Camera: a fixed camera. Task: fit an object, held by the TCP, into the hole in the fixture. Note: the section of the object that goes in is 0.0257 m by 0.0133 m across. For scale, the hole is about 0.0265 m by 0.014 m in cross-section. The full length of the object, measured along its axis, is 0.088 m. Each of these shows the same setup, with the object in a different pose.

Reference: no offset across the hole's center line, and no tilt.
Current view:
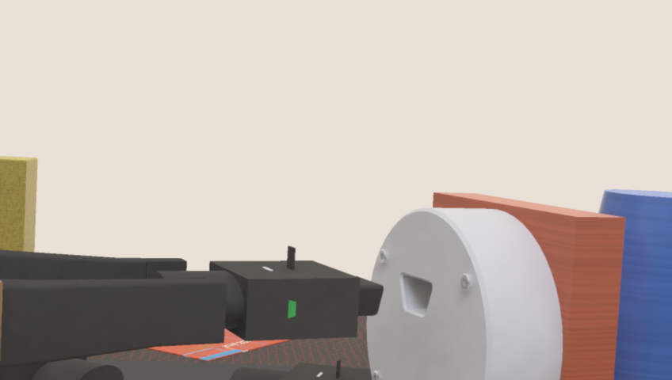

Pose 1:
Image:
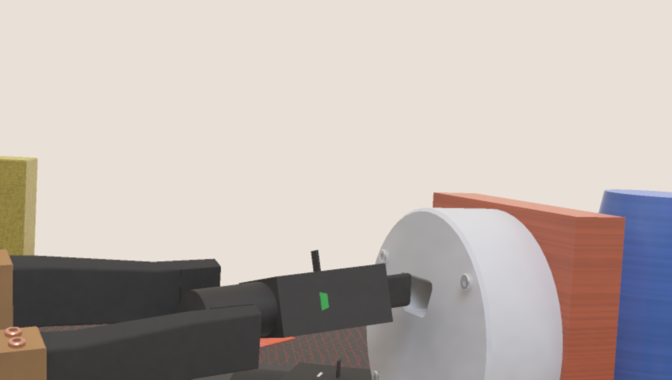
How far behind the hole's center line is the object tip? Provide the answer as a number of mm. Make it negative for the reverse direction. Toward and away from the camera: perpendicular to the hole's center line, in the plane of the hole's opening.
0
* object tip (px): [399, 290]

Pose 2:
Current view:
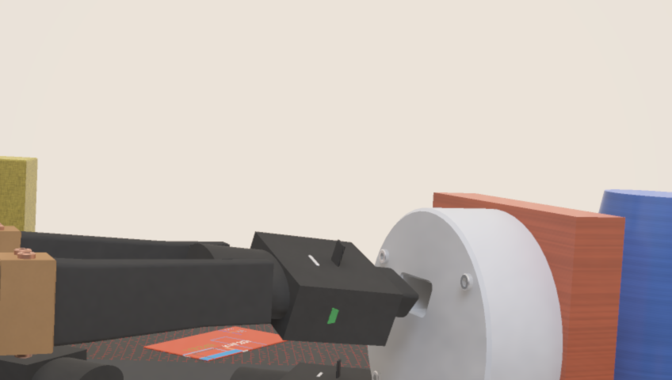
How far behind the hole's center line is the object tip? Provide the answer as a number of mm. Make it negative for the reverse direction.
0
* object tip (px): [400, 295]

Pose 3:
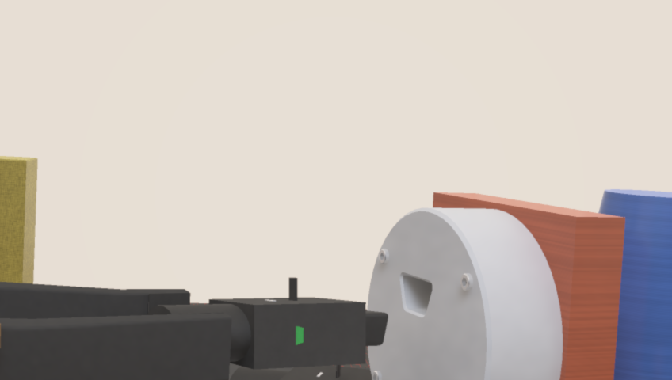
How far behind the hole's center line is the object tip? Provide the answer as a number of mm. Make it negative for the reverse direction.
-6
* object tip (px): [373, 327]
